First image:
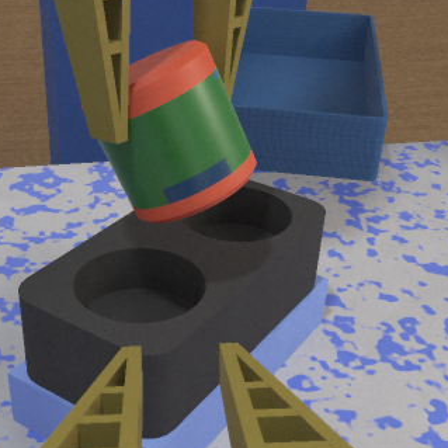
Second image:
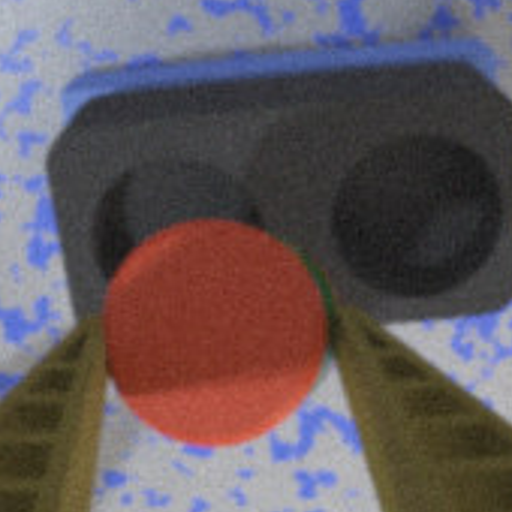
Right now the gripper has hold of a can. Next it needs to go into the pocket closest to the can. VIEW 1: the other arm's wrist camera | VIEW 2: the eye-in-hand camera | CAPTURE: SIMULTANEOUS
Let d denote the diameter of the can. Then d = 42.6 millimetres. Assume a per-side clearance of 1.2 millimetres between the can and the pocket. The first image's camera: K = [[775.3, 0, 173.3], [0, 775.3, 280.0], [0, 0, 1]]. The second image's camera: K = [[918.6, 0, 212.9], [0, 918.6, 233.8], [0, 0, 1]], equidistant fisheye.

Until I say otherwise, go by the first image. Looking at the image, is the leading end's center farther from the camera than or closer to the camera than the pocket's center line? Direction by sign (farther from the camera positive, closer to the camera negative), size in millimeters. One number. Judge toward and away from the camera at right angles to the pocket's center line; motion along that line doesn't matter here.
9.0
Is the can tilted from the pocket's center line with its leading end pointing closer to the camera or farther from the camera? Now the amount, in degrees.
9° closer
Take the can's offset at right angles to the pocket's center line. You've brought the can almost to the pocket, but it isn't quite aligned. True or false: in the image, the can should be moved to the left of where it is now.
True
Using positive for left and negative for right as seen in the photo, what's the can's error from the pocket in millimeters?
-18.6 mm
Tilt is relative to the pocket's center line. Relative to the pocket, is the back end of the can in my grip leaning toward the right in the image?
No
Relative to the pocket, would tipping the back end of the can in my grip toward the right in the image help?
Yes
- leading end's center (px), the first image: [197, 192]
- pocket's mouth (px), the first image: [139, 282]
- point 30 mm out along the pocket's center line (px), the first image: [139, 204]
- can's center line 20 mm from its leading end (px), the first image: [172, 137]
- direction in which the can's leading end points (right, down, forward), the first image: [0.42, 0.82, 0.38]
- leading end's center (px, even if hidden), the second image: [250, 325]
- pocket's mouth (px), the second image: [177, 240]
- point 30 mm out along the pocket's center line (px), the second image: [166, 291]
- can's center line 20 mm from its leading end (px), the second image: [232, 329]
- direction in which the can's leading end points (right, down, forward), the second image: [0.22, 0.06, 0.97]
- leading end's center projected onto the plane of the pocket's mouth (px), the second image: [251, 270]
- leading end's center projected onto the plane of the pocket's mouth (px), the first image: [194, 269]
